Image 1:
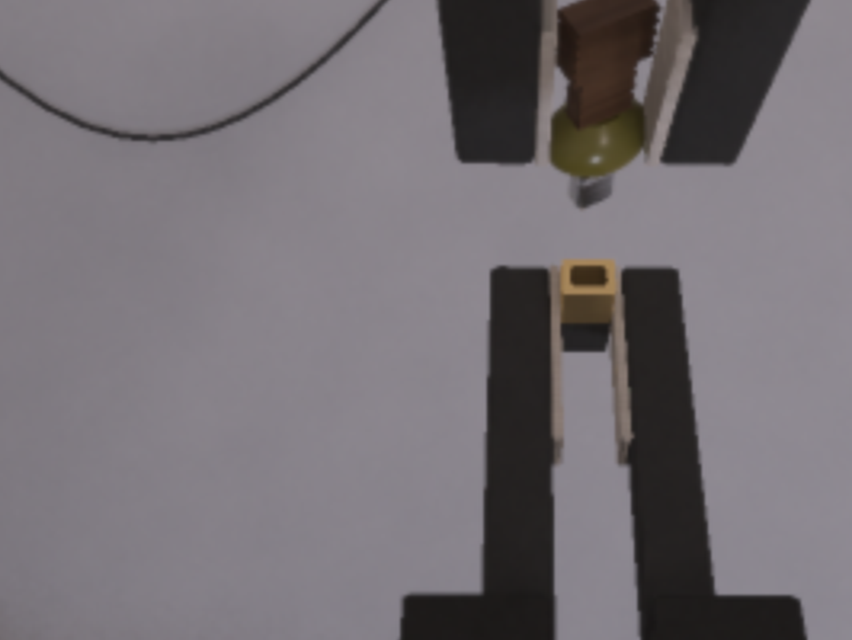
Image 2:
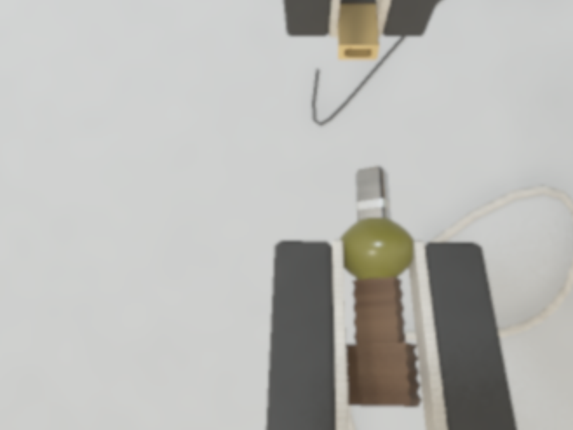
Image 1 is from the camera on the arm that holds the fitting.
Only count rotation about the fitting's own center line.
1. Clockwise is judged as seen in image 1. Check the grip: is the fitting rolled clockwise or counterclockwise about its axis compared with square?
counterclockwise
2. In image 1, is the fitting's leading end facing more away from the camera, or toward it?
away
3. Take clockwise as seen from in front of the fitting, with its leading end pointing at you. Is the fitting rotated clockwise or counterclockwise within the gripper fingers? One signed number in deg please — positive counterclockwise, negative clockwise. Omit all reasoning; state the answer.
-28
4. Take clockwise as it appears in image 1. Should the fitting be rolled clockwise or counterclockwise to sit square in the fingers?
clockwise
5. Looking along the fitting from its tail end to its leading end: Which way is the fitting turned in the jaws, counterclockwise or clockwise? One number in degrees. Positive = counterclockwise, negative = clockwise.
28
